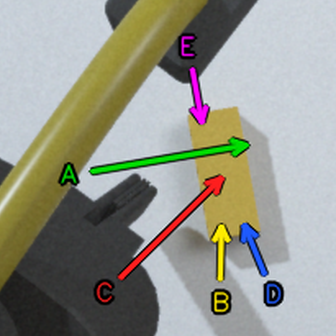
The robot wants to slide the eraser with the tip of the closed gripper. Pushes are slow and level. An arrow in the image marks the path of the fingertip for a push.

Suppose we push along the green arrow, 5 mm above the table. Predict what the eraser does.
It slides, and turns clockwise by about 50° (seen from above).
